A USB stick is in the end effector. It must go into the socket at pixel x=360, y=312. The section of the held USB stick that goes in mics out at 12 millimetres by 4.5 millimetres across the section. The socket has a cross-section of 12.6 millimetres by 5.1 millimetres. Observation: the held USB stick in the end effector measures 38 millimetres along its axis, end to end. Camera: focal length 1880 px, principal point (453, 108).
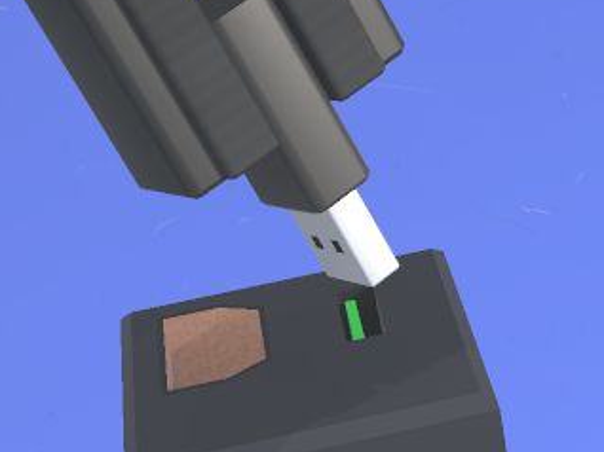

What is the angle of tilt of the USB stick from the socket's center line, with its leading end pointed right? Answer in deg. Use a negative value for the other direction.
18.3

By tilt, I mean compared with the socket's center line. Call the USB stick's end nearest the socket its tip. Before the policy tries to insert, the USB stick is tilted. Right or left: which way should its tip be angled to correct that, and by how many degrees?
Left, 18.3 degrees

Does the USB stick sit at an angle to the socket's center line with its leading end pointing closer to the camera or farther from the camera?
Closer

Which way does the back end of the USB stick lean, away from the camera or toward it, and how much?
Away from the camera, 8.1 degrees.

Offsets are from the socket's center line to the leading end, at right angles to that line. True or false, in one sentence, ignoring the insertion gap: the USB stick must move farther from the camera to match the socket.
True, it must move farther from the camera.

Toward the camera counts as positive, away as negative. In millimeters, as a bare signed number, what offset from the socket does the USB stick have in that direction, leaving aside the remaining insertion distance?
9.8

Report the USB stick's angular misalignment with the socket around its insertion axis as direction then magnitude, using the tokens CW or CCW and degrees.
CCW 26.3

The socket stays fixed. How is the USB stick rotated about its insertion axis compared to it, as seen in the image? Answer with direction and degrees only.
counterclockwise 26.3 degrees

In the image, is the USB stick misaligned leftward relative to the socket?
No

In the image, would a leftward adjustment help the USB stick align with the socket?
Yes

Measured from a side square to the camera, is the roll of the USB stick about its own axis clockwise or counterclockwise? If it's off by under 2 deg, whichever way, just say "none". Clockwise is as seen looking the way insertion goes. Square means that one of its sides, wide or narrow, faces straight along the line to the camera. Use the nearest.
Counterclockwise

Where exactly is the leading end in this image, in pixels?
(363, 272)

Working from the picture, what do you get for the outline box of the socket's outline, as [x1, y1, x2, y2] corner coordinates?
[335, 284, 386, 341]

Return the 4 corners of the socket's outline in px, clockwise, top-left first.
(335, 292), (372, 284), (386, 333), (346, 341)

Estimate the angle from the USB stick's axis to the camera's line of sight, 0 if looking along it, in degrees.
69.6 deg

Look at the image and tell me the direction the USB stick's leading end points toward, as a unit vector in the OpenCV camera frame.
[0.46, 0.84, 0.30]

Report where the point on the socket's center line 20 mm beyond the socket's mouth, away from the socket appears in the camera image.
(334, 175)

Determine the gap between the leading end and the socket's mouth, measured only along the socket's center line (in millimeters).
11.3 mm

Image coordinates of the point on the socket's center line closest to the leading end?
(345, 236)

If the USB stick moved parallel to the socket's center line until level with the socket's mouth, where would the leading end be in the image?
(378, 350)
